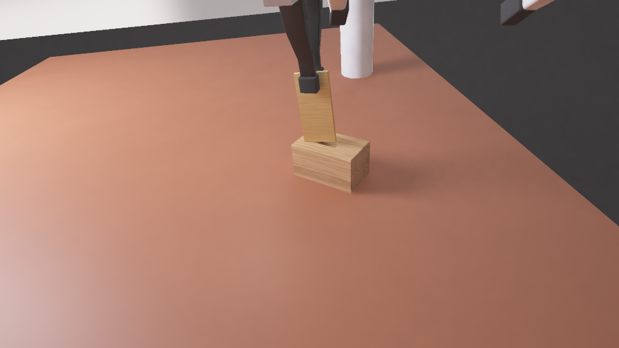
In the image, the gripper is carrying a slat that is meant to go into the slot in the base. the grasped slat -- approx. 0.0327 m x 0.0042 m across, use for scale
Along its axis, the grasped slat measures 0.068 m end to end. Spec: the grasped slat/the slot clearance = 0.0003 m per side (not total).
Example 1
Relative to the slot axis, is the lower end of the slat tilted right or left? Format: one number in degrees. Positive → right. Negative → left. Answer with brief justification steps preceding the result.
Lower end at (320, 140)
30 mm back along its center line: (316, 112)
If it were straight, that would be at (318, 113)
The difference has a component of 2.1 px left
At about 1.05 px/mm, that's 2.1 / 1.05 = 2.0 mm
Its tail end leans asin(2.0 / 30) = 4° that way, so its lower end points right
Answer: 4
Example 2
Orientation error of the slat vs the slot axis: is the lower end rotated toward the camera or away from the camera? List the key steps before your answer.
If it were straight, the slat would be seen about 60° from end-on
It's seen about 66° from end-on
Its tail end leans 66 - 60 = 6° away from the camera, so its lower end points toward the camera
Answer: toward
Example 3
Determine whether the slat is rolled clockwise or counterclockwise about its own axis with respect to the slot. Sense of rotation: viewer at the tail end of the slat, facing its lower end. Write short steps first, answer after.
Across its lower end, its midline runs from (305, 140) to (336, 141)
Matched to the slot, that would run from (307, 139) to (334, 142)
So it's rolled about 15° counterclockwise
Answer: counterclockwise
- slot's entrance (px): (321, 142)
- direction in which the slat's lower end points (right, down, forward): [0.14, 0.87, 0.48]
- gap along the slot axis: 1.9 mm
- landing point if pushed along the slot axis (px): (320, 142)
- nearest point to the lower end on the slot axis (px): (321, 141)
